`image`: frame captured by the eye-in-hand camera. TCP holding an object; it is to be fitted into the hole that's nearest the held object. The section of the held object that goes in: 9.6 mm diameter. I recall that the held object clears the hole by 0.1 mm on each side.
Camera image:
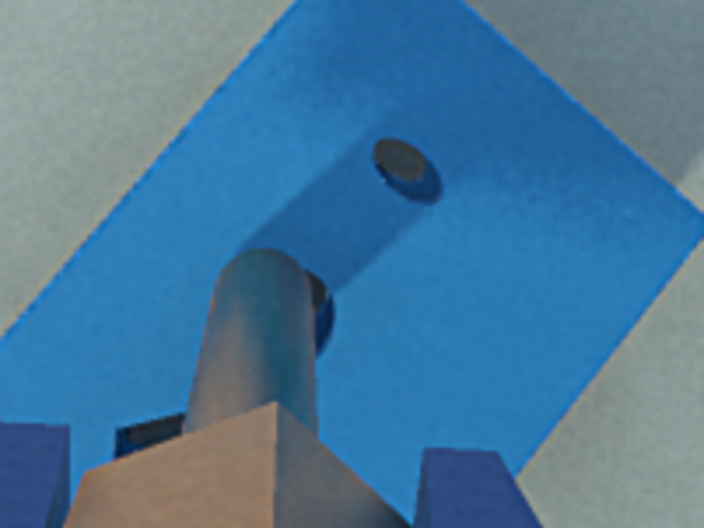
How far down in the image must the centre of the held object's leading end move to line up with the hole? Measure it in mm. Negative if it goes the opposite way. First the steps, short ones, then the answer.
Tip at (262, 299), hole at (286, 318)
Gap along the axis ≈ 2.6 mm
Pushed straight in, it lands at (262, 293)
Its miss has a component of 25.1 px up in the image
Scale that way ≈ 10.79 px/mm
Offset = 25.1 / 10.79 = 2.3 mm
Answer: 2.3

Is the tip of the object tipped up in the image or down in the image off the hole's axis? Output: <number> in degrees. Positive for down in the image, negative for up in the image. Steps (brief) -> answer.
Tip at (262, 299)
30 mm back along its center line: (253, 405)
If it were straight, that would be at (256, 390)
The difference has a component of 14.8 px down in the image
At about 14.24 px/mm, that's 14.8 / 14.24 = 1.0 mm
Its rear end leans asin(1.0 / 30) = 2° that way, so its tip points up in the image
Answer: -2

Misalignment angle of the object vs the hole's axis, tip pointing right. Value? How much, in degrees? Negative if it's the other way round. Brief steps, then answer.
Tip at (262, 299)
30 mm back along its center line: (253, 405)
If it were straight, that would be at (256, 390)
The difference has a component of 3.0 px left
At about 13.4 px/mm, that's 3.0 / 13.4 = 0.2 mm
Its rear end leans asin(0.2 / 30) = 0° that way
Answer: 0

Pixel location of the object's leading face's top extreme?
(262, 247)

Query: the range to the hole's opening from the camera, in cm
14.9 cm

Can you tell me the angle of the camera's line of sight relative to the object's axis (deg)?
14 degrees

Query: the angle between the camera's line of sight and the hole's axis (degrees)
13 degrees

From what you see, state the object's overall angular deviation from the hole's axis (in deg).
2 degrees
